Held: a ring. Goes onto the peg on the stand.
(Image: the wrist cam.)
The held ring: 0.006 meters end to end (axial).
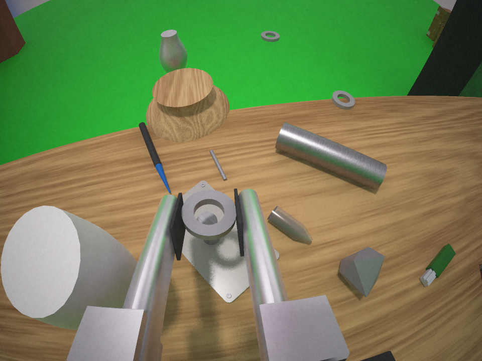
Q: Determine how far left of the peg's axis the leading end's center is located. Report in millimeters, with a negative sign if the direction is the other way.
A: -2.5
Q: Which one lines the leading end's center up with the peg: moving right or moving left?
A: left
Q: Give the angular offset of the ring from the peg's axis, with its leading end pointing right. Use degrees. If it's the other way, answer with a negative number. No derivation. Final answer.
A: -8
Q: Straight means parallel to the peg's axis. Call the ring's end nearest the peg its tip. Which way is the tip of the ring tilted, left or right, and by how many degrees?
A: Left, 8 degrees
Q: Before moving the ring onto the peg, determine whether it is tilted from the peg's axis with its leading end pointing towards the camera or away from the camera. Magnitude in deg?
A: 9 degrees towards
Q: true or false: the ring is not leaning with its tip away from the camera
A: true
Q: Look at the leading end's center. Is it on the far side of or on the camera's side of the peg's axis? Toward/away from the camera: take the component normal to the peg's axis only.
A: camera's side
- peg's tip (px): (206, 221)
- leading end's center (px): (209, 216)
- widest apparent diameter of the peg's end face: 21 px
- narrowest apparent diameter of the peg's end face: 20 px
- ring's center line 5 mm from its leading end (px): (208, 212)
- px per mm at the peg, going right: 1.3
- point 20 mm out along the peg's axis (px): (203, 211)
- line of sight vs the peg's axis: 21 degrees
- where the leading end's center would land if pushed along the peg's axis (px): (214, 234)
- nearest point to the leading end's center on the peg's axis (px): (200, 201)
